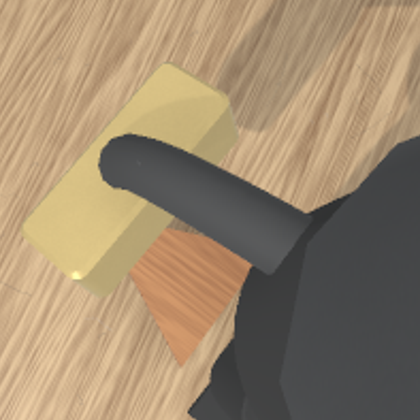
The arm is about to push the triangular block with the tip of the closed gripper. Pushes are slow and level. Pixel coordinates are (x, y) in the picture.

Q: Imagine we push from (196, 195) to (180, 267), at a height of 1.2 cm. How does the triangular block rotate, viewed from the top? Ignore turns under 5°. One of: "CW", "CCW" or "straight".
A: straight
